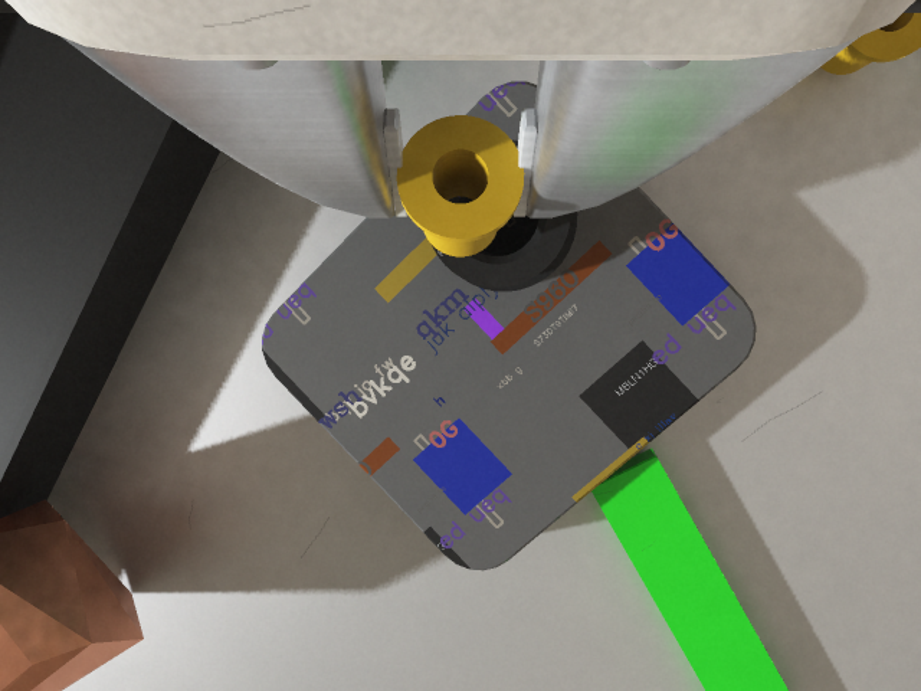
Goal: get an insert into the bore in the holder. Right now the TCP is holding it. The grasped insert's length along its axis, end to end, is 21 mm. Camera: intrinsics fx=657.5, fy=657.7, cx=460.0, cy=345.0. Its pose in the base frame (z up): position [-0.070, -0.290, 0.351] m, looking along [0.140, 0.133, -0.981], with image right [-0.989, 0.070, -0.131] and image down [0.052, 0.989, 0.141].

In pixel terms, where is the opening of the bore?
[496, 214]
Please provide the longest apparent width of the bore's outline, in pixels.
86
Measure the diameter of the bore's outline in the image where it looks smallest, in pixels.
83
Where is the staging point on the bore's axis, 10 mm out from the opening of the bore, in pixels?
[492, 210]
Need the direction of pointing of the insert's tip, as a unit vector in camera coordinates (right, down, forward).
[0.00, 0.10, 0.99]
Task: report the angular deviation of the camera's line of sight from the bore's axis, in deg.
5
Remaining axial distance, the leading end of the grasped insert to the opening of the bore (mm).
Unclear from nearly end-on: probably 0 to 13 mm. A side view would help.
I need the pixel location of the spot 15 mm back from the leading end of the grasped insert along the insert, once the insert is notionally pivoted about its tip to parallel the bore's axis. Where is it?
[447, 214]
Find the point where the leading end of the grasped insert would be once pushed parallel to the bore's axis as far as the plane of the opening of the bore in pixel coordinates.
[464, 220]
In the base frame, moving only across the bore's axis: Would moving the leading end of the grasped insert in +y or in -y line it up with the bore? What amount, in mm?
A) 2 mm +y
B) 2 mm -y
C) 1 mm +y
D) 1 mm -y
D
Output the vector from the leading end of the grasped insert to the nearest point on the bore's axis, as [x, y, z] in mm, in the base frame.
[-6.1, -0.6, 0.0]
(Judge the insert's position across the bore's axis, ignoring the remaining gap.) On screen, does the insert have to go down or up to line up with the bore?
Up
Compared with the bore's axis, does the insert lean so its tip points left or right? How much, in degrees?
7° left
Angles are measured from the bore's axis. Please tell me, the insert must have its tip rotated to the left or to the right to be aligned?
To the right.
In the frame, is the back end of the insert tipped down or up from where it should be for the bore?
up
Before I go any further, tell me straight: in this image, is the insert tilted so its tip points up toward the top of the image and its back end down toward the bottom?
No
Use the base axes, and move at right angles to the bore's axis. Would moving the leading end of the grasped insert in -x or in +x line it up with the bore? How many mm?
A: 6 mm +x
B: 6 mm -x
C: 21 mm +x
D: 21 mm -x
B
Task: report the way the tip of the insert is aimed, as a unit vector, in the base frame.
[0.14, 0.23, -0.96]
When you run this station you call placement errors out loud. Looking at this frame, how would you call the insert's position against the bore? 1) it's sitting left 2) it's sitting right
1
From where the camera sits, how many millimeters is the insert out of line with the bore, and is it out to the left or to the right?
6 mm, to the left
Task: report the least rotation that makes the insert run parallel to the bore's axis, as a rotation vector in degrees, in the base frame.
[-13, 8, 0]
